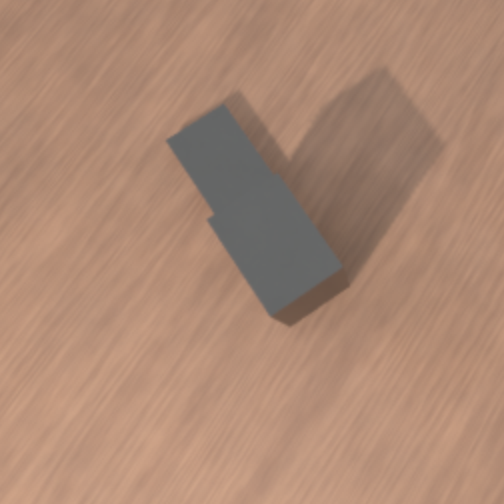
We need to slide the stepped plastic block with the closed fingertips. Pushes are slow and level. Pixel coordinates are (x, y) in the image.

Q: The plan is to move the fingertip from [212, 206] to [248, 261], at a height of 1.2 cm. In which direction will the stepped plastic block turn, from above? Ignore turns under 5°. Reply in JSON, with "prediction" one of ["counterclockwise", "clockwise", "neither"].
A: {"prediction": "counterclockwise"}
